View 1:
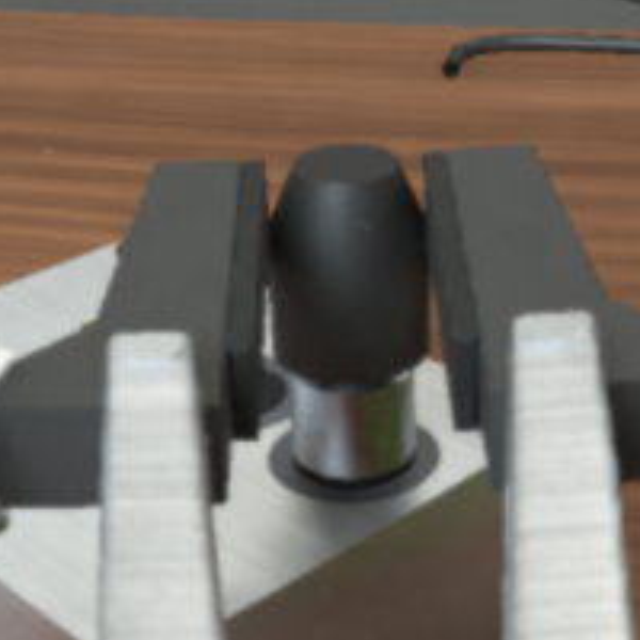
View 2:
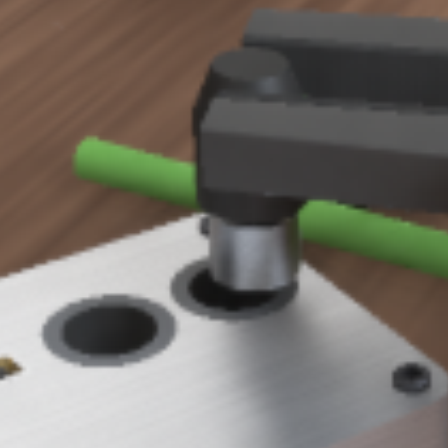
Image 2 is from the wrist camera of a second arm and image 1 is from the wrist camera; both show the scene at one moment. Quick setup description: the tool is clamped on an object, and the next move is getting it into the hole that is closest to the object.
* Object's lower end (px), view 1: (354, 460)
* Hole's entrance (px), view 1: (354, 456)
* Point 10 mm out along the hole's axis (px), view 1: (350, 377)
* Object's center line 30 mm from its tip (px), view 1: (346, 204)
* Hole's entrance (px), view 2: (234, 286)
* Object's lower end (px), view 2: (255, 279)
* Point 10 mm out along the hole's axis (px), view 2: (232, 227)
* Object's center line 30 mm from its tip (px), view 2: (250, 93)
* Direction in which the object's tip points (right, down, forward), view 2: [-0.06, 0.85, 0.52]
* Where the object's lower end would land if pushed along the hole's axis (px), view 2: (255, 288)
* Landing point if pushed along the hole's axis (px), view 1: (355, 471)
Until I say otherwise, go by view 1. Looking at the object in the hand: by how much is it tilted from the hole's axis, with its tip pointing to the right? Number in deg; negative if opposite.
-1
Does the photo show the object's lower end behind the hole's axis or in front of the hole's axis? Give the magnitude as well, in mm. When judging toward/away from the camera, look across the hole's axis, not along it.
In front, 3 mm
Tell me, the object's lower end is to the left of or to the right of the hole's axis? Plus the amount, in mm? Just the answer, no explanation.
0 mm
